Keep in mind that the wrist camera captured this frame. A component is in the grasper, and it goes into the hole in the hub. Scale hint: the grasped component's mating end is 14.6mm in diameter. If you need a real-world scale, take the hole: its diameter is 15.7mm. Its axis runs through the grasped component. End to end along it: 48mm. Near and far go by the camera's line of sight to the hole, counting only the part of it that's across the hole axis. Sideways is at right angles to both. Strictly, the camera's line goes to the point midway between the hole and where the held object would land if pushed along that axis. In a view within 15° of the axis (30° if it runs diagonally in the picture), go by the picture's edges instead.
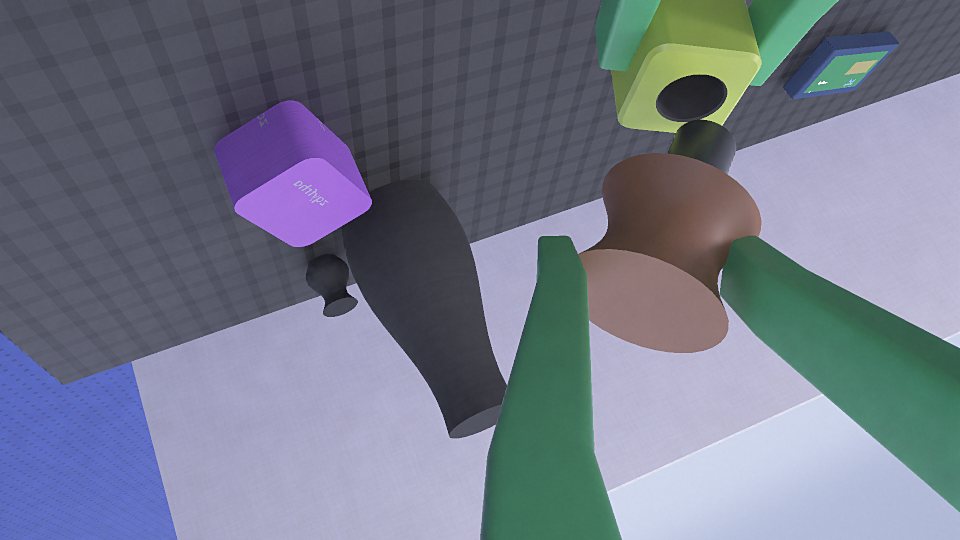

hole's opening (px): (691, 99)
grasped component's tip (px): (706, 141)
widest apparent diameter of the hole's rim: 68 px
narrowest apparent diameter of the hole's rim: 42 px
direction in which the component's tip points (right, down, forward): [0.41, -0.78, 0.47]
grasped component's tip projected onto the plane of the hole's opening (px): (699, 109)

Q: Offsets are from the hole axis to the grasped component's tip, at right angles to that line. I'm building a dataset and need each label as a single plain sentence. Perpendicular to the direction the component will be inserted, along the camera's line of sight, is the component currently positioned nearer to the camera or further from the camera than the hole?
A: It is positioned further from the camera.

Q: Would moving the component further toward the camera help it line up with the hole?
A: Yes

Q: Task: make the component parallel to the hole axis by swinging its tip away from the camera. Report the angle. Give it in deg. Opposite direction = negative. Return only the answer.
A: -10

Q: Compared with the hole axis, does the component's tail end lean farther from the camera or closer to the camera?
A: closer

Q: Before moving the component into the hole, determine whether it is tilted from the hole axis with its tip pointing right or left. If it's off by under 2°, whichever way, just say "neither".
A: right
